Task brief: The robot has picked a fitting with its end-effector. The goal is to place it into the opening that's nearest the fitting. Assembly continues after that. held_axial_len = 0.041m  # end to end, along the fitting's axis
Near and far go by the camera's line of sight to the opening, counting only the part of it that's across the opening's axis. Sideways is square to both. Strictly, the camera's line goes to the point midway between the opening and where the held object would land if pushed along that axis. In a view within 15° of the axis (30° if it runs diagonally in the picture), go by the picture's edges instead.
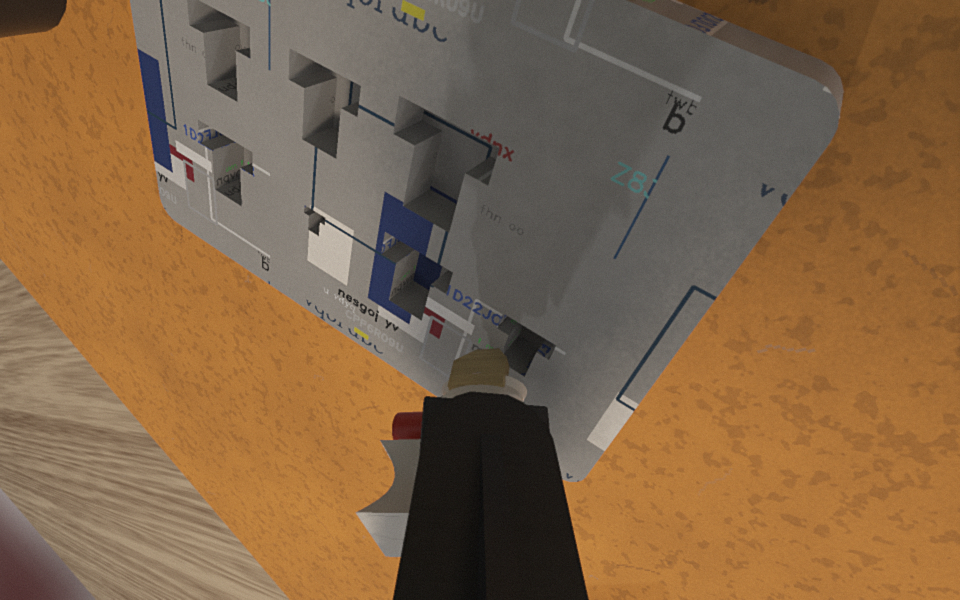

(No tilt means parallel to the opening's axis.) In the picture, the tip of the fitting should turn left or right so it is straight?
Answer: right
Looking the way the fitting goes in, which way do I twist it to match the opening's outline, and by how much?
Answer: Clockwise, 28°
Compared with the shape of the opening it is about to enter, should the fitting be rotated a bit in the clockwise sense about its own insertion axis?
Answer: Yes
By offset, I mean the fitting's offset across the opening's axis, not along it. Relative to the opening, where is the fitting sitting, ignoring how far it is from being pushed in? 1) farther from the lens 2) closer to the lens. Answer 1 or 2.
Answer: 1
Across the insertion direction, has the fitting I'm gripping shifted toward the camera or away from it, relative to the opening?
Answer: It has shifted away from the camera.
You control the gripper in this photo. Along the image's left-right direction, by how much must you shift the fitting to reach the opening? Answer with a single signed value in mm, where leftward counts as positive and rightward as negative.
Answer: -3.8 mm
